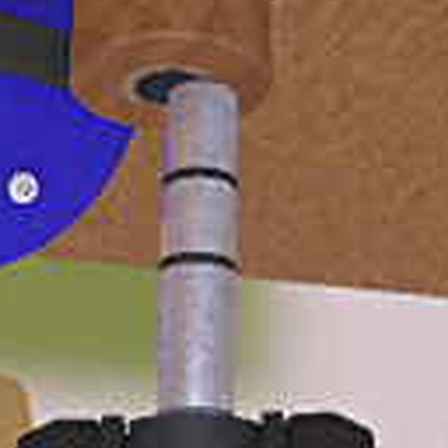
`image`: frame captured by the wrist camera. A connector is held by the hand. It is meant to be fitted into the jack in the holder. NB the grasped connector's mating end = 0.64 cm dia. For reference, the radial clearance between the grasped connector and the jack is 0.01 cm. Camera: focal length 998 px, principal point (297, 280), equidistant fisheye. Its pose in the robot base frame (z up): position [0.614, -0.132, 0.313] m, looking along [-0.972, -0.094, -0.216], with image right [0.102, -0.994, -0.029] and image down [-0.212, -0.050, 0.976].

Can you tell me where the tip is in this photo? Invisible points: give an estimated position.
(203, 90)
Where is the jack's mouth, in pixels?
(170, 88)
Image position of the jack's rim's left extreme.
(134, 88)
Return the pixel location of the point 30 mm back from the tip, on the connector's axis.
(195, 425)
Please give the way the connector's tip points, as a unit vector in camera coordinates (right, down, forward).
[-0.01, -0.95, 0.31]
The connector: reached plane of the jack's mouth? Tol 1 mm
yes
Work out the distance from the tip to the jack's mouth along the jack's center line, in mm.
0.2 mm
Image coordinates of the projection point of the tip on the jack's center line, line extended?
(170, 90)
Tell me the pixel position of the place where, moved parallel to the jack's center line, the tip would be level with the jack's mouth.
(203, 87)
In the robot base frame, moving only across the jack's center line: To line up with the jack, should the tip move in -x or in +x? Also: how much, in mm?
0.0 mm
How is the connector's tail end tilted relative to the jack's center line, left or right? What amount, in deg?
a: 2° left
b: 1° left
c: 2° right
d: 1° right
a
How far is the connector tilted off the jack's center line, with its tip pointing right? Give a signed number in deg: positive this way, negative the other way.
2
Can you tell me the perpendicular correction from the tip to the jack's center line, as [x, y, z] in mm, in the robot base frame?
[0.0, 2.9, 0.2]
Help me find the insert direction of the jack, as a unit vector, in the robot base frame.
[-0.09, 0.06, -0.99]
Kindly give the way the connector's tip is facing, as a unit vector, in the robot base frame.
[-0.10, 0.03, -0.99]
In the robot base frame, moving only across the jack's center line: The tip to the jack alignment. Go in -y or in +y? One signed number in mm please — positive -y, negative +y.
-2.9
